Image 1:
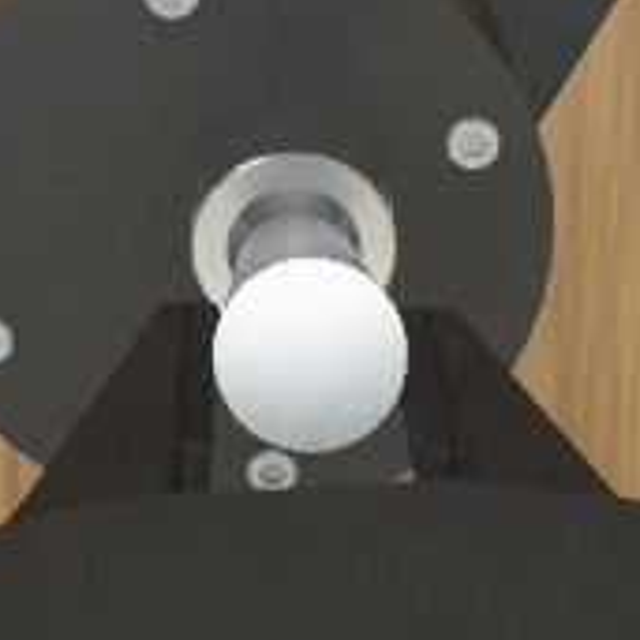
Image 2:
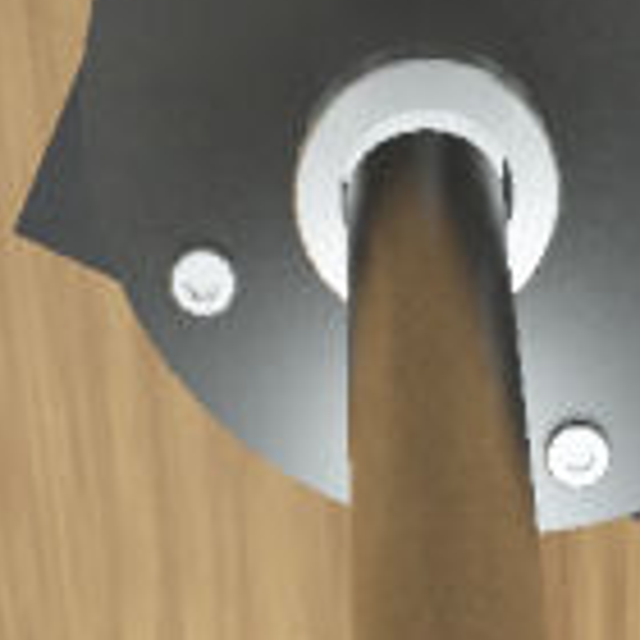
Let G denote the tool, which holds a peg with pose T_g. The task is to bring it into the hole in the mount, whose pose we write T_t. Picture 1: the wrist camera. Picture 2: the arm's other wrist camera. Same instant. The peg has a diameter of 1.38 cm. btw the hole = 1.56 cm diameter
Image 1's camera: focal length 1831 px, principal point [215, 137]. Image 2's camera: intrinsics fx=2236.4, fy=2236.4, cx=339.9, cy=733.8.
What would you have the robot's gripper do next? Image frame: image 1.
Swing the peg's back end 21° farther from the camera, pivoting on its tip. Move the peg 0.8 mm closer to the camera. Then guide it straight in.
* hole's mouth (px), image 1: [293, 249]
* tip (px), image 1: [296, 272]
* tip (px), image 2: [423, 199]
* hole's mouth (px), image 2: [426, 198]
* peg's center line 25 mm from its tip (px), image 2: [434, 369]
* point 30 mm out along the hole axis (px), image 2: [433, 272]
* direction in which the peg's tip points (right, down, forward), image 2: [-0.01, -0.71, 0.71]
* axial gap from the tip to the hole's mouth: 4.6 mm
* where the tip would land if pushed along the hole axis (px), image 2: [423, 189]
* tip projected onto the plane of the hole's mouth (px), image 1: [296, 255]
